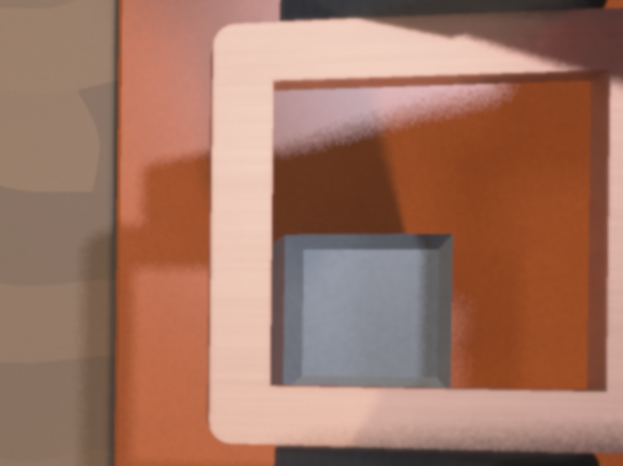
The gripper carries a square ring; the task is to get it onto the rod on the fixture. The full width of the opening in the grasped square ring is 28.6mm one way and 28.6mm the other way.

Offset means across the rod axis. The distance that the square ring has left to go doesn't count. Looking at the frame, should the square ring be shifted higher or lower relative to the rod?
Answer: Lower
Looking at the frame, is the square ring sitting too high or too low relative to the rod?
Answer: Too high
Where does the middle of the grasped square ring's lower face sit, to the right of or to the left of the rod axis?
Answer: Left
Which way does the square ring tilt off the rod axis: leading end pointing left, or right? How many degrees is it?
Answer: 0°
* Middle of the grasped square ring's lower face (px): (423, 236)
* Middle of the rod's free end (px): (369, 313)
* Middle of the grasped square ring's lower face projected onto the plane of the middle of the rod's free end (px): (363, 255)
